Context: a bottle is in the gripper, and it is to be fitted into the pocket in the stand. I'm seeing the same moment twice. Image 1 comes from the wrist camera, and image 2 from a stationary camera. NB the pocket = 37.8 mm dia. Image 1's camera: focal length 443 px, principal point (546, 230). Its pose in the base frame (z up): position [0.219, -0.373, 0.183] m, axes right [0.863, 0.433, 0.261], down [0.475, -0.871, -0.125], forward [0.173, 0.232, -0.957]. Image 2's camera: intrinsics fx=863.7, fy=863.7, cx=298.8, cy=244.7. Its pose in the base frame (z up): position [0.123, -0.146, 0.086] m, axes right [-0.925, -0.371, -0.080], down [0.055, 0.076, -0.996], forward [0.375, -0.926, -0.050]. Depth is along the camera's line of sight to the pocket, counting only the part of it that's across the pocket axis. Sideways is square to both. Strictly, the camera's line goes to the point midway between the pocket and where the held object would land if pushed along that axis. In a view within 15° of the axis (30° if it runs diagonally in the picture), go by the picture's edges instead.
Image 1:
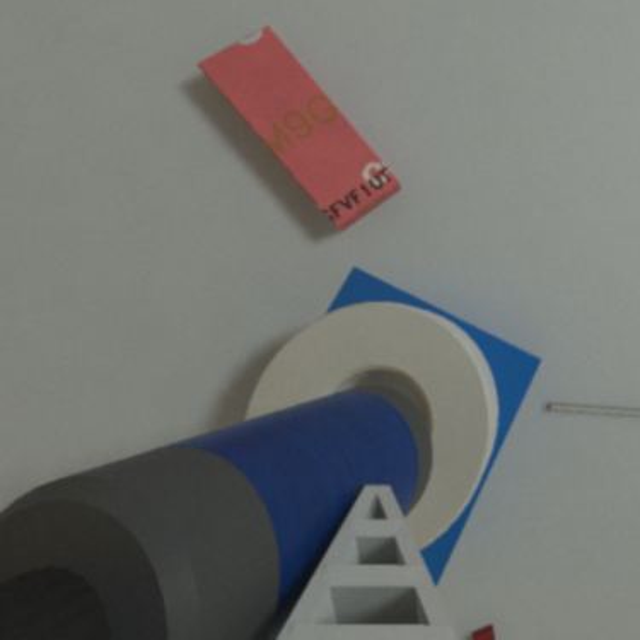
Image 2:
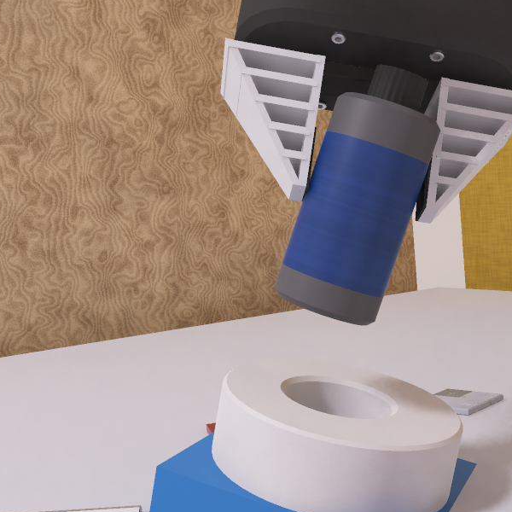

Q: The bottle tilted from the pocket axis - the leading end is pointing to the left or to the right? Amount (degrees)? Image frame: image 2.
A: Left, 8°

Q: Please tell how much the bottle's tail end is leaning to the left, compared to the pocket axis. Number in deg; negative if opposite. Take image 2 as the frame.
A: -8

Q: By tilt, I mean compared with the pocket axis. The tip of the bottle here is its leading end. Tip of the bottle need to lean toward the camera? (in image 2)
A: No

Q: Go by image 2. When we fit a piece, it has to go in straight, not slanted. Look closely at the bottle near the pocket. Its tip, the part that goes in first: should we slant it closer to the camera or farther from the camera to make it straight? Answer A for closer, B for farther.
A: B

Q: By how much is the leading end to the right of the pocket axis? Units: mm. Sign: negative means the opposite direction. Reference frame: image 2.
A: -11

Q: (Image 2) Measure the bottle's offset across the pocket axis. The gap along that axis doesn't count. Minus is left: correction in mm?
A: 11 mm

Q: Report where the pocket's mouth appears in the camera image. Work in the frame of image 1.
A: (370, 428)

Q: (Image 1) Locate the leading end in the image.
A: (371, 453)

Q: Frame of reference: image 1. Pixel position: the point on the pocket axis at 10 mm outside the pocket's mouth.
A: (358, 434)

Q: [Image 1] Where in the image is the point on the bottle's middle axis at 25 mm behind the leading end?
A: (310, 490)

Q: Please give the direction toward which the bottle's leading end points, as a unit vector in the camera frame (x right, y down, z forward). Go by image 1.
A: [0.14, 0.17, 0.98]

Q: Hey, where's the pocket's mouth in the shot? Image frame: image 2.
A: (339, 396)

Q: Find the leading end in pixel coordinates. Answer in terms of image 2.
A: (322, 309)

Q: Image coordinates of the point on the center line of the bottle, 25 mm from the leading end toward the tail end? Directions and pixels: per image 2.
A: (346, 239)

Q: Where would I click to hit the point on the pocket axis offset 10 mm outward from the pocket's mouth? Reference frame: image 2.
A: (344, 368)

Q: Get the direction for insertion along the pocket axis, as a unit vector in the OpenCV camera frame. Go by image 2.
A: [-0.17, 0.97, 0.15]

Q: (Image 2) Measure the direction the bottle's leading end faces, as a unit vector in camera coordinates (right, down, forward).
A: [-0.32, 0.95, 0.06]

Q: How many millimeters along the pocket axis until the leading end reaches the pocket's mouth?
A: 29 mm

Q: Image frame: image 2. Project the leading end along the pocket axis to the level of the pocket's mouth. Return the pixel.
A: (307, 390)

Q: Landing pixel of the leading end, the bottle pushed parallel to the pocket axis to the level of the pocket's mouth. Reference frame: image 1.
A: (403, 432)

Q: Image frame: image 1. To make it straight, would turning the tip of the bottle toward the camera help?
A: No

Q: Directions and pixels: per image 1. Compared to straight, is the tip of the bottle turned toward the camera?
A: Yes
